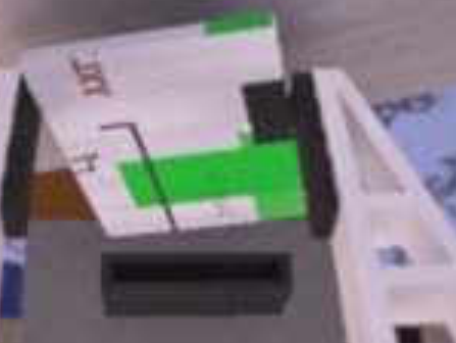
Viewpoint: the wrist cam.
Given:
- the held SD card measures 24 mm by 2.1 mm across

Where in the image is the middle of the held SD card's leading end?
[206, 219]
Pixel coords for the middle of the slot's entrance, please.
[197, 271]
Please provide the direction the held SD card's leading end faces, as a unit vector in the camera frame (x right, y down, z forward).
[0.23, 0.60, 0.76]
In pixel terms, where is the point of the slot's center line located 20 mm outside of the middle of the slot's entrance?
[205, 221]
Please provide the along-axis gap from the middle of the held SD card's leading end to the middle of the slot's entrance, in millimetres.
23.4
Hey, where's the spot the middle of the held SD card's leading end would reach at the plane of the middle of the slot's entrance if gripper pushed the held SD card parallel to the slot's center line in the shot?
[196, 279]
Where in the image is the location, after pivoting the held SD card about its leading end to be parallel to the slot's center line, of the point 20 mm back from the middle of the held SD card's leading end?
[218, 145]
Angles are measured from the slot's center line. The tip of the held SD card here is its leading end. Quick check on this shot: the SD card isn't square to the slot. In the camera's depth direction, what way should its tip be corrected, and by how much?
Away from the camera, 8°
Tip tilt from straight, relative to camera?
8° toward the camera.
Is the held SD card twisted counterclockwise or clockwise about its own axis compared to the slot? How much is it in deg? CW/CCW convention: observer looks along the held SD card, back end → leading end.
0 deg
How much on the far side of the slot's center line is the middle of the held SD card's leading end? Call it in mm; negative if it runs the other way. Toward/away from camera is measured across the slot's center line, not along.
-1.1
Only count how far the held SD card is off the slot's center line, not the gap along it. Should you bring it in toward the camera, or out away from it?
Out away from it
